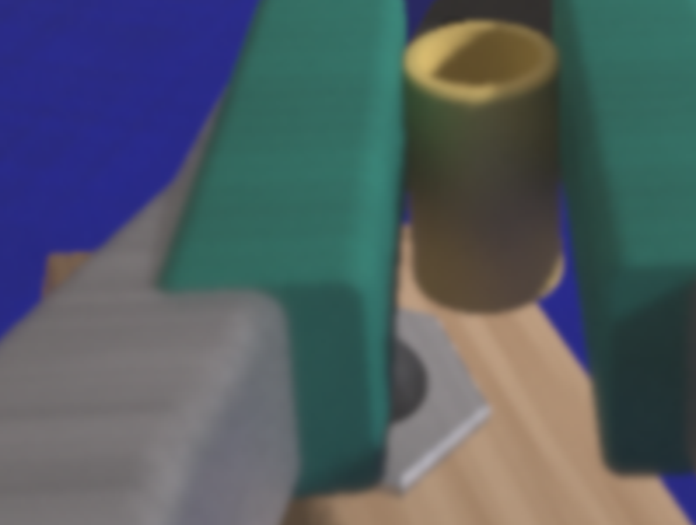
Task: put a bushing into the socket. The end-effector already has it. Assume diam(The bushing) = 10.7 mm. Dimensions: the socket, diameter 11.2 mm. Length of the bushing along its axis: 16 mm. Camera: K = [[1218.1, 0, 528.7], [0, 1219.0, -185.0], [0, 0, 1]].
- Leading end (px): (487, 264)
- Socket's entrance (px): (353, 372)
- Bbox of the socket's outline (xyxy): [275, 321, 428, 430]
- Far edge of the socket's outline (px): (367, 324)
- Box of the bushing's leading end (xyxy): [411, 219, 562, 315]
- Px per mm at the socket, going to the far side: 9.6
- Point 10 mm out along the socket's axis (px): (380, 252)
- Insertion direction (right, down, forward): [-0.22, 0.95, 0.22]
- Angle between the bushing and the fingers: 90 deg
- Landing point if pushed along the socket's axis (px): (456, 387)
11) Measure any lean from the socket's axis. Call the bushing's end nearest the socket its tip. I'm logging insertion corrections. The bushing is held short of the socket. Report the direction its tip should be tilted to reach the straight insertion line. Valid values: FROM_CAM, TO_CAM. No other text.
TO_CAM
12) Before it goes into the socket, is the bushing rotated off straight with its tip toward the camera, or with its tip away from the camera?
It's rotated with its tip away from the camera.
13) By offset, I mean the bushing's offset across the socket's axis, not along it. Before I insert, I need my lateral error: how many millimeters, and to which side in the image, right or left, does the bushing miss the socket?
7.5 mm, right
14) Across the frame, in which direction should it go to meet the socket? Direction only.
left
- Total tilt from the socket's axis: 14 deg
